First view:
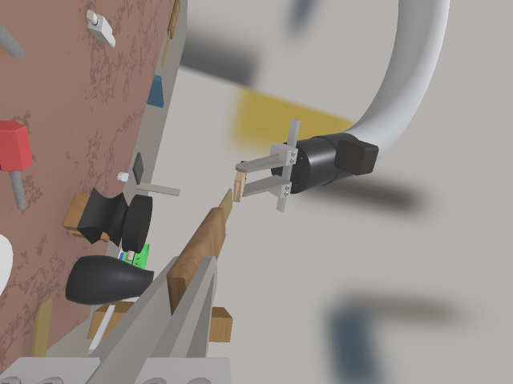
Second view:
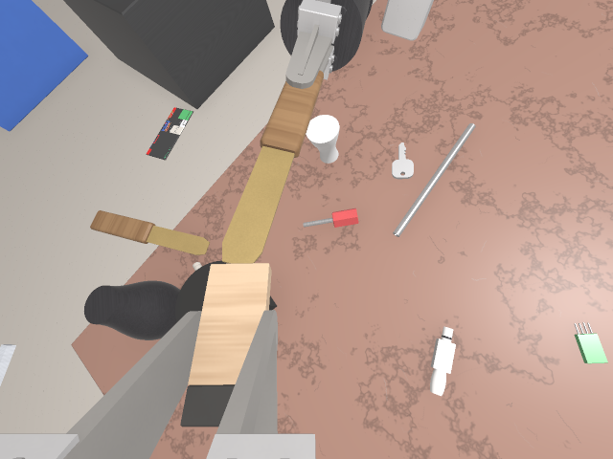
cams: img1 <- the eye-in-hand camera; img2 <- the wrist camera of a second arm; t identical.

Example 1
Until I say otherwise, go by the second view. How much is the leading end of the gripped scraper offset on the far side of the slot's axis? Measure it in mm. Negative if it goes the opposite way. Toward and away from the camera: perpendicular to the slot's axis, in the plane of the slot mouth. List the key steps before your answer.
The second view: tip at (235,264), slot at (242,266)
The first view: tip at (231,195), slot at (237,191)
Let g be the gap along the axis, d the offset away from the second view's camera, and s the offset to the right in the second view
s ≈ -2.5 mm
In the second view it looks 0.6 mm out along the axis: 0.91 g - 0.41 d = 0.6
In the first view it looks -3.6 mm across the axis (right is positive): -0.89 d - 0.46 s = -3.6
Solving: g = 3.1 mm, d = 5.3 mm
=> 5.3
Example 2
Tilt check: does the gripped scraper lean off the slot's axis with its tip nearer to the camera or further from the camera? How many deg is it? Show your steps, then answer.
Tip at (235,264)
50 mm back along its center line: (269,176)
If it were straight, that would be at (248,175)
The difference has a component of 4.6 px nearer to the camera
At about 1.32 px/mm, that's 4.6 / 1.32 = 3.5 mm
Its tail end leans asin(3.5 / 50) = 4° that way, so its tip points further from the camera
=> 4° further
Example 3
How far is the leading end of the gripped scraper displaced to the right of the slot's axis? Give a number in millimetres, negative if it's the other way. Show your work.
Tip at (235,264), slot at (242,266)
Gap along the axis ≈ 3.0 mm
Pushed straight in, it lands at (235,271)
Its miss has a component of 6.3 px to the left
Scale that way ≈ 2.51 px/mm
Offset = 6.3 / 2.51 = 2.5 mm
=> -2.5
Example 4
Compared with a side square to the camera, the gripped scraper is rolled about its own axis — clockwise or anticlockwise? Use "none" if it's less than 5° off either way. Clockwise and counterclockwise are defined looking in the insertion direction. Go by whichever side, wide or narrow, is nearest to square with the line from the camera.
clockwise
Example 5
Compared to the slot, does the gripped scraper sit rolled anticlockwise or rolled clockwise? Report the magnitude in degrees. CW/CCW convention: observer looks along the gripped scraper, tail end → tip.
8° anticlockwise
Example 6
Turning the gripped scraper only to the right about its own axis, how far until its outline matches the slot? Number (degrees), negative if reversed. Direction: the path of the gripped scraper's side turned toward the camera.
-8
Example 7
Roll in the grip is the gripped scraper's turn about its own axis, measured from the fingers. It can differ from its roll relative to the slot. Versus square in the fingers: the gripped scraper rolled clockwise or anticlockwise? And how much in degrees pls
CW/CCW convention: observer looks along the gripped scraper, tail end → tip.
0°
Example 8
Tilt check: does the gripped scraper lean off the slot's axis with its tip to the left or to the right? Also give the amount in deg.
12° left
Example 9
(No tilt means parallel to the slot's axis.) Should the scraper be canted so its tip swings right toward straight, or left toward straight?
Right
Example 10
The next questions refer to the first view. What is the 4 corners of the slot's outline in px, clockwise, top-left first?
(236,181), (239,182), (238,200), (235,200)
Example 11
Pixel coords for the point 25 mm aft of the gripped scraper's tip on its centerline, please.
(228,203)
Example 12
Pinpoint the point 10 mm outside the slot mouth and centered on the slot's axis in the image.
(235,196)
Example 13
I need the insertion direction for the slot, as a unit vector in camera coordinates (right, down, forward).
[0.06, -0.44, 0.90]
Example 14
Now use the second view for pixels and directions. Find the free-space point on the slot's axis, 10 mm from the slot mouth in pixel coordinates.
(244,244)
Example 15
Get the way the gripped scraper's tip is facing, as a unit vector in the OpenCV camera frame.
[-0.21, 0.84, -0.50]
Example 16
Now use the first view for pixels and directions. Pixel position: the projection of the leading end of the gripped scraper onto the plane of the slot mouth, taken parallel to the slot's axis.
(232,194)
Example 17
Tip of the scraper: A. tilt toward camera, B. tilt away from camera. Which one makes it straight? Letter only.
A
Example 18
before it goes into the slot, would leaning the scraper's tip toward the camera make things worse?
no
